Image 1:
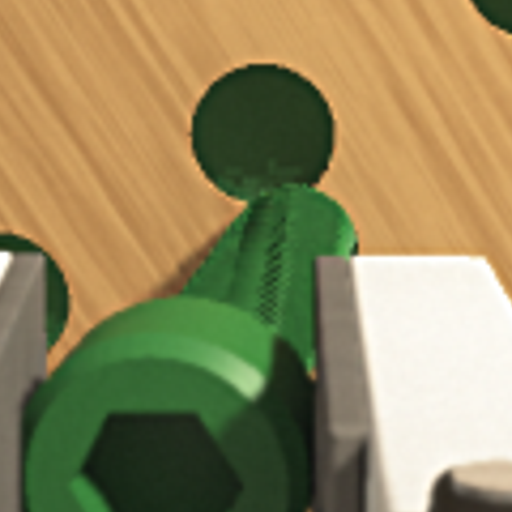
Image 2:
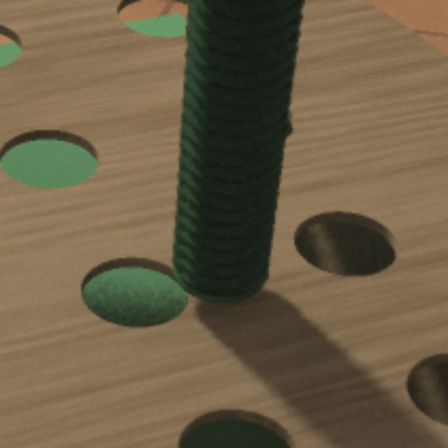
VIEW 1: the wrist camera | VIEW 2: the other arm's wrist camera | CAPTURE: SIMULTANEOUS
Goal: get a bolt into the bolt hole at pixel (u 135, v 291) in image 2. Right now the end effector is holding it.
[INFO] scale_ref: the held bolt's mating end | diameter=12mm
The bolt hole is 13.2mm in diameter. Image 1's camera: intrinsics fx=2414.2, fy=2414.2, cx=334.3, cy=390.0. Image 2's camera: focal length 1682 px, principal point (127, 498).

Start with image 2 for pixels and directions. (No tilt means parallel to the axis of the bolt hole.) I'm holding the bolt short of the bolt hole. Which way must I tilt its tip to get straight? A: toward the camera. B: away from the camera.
A

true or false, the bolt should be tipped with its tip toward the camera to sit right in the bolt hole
true

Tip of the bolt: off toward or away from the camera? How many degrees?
Away, 6.8°

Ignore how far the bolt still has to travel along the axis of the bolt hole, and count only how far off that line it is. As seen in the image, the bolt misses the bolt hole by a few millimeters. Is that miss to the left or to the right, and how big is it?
To the right, 9.9 mm

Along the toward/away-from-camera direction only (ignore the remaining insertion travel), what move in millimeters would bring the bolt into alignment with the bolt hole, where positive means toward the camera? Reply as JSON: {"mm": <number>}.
{"mm": 2.1}

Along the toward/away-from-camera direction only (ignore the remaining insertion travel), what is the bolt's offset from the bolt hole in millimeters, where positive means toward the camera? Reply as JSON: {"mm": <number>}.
{"mm": -2.1}

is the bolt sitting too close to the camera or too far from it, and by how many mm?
too far from the camera, 2.1 mm
